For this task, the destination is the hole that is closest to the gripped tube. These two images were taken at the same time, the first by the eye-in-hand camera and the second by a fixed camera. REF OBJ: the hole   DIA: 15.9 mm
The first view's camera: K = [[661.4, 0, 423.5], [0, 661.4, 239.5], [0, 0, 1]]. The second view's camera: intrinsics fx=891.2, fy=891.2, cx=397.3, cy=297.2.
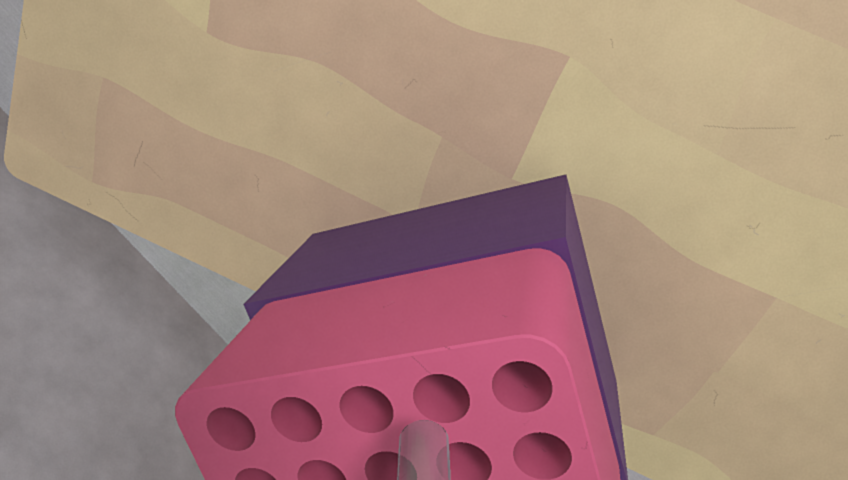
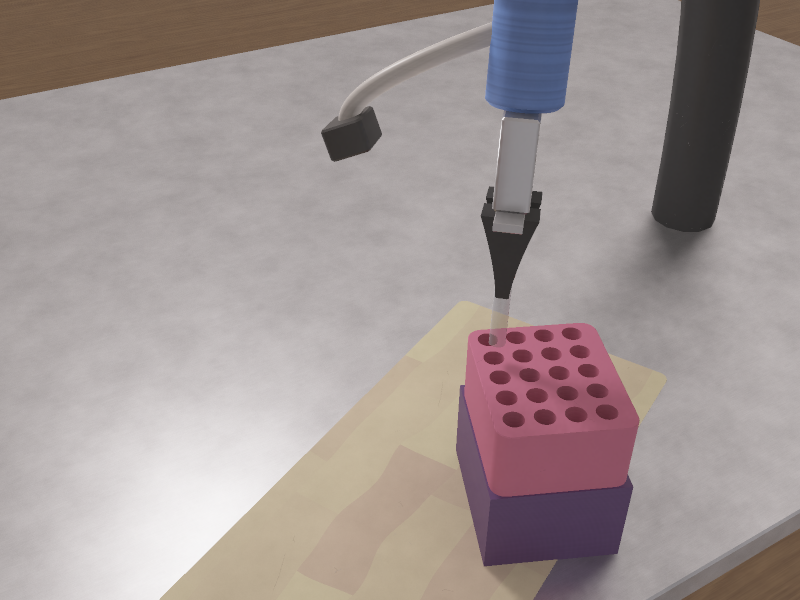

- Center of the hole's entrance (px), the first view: (441, 398)
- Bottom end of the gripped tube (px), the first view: (423, 437)
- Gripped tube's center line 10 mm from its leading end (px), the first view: (423, 465)
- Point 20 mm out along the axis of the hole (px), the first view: (427, 446)
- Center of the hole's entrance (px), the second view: (493, 358)
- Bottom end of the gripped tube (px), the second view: (496, 343)
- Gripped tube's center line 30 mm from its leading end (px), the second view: (500, 307)
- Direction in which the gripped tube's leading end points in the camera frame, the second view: [-0.05, 0.91, 0.42]
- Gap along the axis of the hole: 15.4 mm
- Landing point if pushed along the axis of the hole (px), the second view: (495, 359)
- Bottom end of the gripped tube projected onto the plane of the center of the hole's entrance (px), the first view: (435, 402)

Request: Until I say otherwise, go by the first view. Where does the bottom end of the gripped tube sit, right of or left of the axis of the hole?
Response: Left

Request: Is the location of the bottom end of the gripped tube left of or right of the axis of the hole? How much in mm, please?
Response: Left, 1.4 mm

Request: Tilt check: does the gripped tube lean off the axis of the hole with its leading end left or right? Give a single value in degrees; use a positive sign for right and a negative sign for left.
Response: -11

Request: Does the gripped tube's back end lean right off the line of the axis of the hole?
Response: Yes

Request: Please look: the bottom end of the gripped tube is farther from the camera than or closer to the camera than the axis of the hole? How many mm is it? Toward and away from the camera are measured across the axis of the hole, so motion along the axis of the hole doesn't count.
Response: Farther, 1.8 mm

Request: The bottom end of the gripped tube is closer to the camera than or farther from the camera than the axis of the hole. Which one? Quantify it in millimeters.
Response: Farther, 1.8 mm

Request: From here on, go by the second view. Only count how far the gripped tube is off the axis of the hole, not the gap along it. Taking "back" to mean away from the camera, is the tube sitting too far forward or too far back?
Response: too far forward

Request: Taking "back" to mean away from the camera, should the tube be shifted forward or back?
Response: back

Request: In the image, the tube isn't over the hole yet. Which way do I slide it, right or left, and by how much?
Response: Left, 1.3 mm

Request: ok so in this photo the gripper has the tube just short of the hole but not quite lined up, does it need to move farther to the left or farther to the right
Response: farther to the left
